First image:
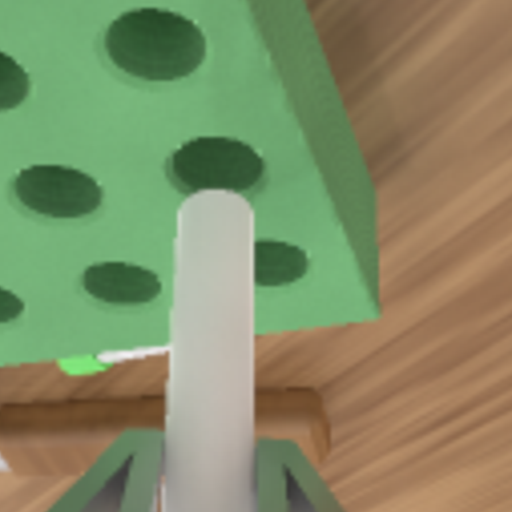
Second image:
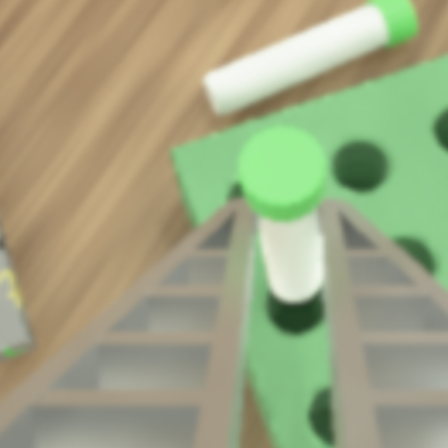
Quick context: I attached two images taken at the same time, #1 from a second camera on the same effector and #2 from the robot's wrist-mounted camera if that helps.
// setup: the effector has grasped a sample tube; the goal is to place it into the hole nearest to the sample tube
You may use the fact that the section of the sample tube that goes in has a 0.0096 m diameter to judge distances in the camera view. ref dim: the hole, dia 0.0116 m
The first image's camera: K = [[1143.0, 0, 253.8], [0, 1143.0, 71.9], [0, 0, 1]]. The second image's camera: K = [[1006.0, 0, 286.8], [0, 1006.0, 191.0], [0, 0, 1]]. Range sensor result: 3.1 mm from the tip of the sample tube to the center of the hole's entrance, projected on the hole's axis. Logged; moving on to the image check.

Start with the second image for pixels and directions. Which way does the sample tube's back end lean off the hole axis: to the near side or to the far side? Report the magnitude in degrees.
0°

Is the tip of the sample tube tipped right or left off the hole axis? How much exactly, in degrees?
3° right

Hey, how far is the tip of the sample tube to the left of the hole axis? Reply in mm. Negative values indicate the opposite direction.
0.3

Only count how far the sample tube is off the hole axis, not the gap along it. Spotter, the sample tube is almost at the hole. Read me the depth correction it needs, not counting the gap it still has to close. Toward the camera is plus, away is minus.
+3.9 mm
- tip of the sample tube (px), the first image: [216, 210]
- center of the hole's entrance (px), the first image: [217, 171]
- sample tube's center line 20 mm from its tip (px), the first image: [212, 351]
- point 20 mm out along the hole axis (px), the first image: [205, 309]
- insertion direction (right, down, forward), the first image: [0.04, -0.72, 0.69]
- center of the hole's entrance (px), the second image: [296, 303]
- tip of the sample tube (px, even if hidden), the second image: [295, 277]
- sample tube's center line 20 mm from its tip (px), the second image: [290, 239]
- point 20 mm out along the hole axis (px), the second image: [297, 267]
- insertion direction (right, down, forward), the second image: [0.00, 0.40, 0.92]
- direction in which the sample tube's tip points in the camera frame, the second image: [0.04, 0.40, 0.92]
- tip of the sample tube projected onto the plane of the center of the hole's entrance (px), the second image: [295, 282]
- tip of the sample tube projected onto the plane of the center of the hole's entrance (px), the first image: [217, 191]
